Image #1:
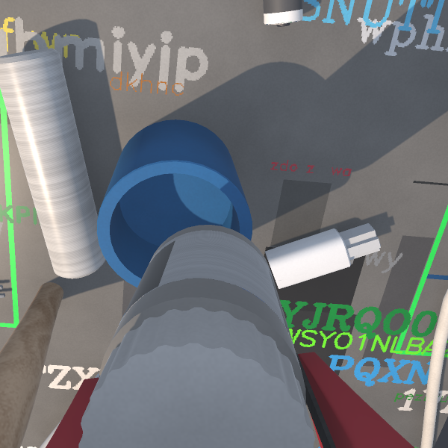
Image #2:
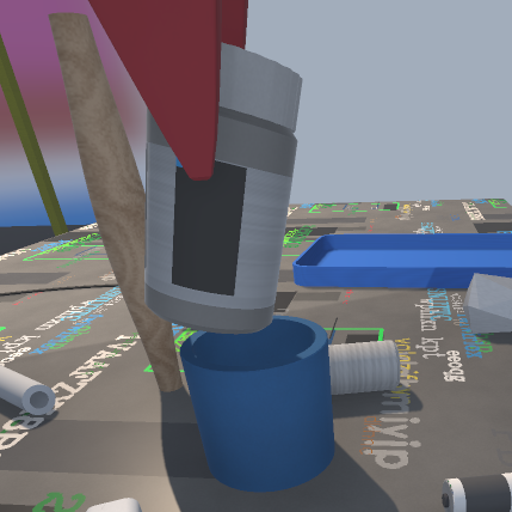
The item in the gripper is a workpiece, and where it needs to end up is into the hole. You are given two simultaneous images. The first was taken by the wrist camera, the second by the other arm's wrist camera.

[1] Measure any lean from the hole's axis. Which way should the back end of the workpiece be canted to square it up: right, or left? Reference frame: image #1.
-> It should be canted right.
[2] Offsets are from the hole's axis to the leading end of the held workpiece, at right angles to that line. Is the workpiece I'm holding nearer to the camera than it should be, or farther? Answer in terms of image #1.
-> It's farther than it should be.
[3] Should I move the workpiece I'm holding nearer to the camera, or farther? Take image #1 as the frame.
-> I should move it nearer.
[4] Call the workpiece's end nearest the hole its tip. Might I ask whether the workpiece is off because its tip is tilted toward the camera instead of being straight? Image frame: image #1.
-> No
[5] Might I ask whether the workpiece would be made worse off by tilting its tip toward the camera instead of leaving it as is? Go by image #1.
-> No
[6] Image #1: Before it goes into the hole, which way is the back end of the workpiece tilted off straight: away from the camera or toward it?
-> The back end is tilted 14.8° toward the camera.
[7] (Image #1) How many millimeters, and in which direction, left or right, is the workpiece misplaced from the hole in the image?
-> 10.4 mm, right
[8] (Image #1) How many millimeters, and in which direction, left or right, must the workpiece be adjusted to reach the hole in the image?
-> 10.4 mm, left
